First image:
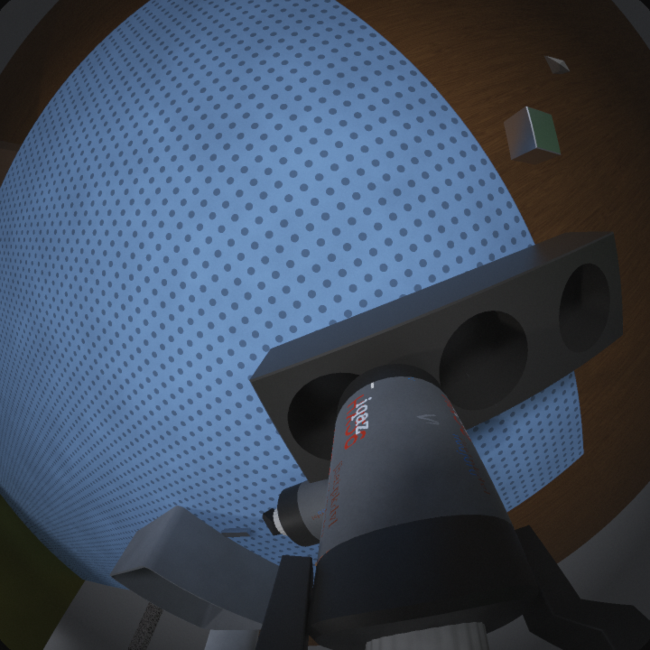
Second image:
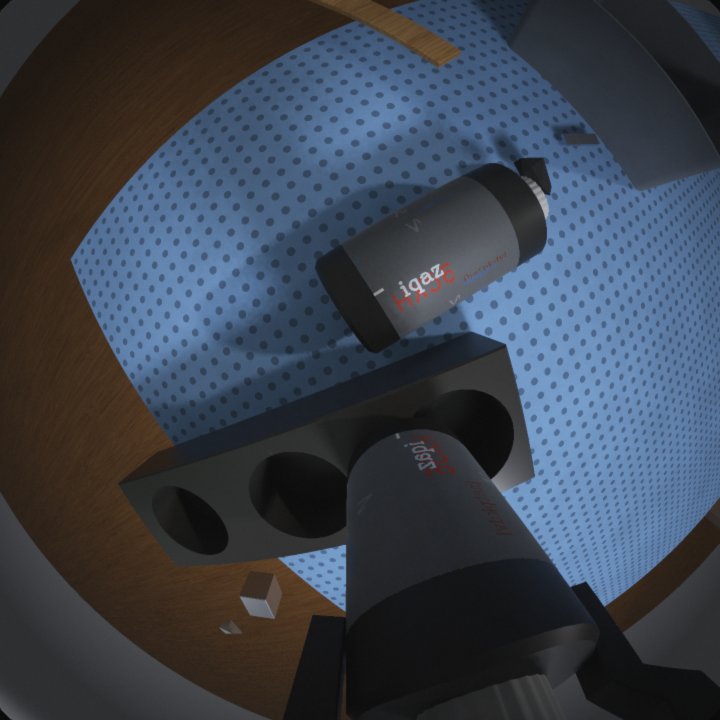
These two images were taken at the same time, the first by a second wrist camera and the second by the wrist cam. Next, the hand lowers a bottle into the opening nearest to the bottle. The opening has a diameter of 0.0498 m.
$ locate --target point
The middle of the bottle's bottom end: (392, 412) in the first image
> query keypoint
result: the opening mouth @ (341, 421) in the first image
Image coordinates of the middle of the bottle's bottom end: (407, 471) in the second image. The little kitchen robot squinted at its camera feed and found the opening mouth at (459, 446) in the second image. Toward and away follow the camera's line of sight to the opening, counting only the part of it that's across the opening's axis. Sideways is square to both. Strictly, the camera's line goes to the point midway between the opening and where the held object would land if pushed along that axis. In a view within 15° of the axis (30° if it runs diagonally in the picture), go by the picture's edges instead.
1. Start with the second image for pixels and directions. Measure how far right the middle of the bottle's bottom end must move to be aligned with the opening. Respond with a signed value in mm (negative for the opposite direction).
+23.2
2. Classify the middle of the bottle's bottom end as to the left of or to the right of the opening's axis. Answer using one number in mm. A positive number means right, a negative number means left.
-23.2
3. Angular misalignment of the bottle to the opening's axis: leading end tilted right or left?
Left
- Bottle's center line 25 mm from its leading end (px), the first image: (399, 448)
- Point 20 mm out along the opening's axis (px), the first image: (342, 448)
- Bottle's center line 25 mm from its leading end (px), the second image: (419, 507)
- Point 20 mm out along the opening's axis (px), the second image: (473, 471)
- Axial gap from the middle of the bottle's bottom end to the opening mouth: 4.9 mm
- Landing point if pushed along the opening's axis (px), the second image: (406, 464)
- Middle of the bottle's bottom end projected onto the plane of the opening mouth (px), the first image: (390, 406)
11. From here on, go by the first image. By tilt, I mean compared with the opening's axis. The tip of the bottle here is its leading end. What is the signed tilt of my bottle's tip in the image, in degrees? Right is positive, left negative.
4°
